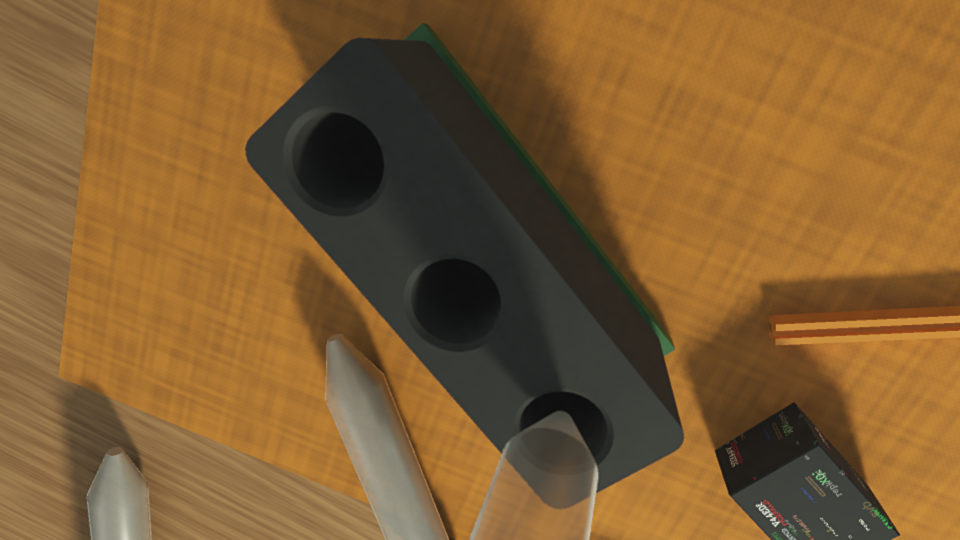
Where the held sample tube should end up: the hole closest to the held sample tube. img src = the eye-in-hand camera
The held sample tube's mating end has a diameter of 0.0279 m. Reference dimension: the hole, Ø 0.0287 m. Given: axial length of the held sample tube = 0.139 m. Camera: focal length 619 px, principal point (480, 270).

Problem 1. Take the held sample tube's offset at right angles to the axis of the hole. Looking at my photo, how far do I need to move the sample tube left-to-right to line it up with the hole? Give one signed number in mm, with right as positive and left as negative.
+0.6 mm
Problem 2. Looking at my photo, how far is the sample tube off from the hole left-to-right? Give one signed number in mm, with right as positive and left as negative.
-0.6 mm
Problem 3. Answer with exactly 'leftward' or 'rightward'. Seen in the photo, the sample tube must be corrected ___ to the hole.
rightward
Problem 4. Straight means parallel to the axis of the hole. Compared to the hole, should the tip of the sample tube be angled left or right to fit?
Left.
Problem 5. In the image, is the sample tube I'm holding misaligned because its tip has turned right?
Yes
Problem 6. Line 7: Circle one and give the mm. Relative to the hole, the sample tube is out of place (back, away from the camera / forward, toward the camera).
Forward, toward the camera, 5.1 mm
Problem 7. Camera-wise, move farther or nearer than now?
Farther
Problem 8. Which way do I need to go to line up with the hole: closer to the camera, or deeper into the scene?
Deeper into the scene.
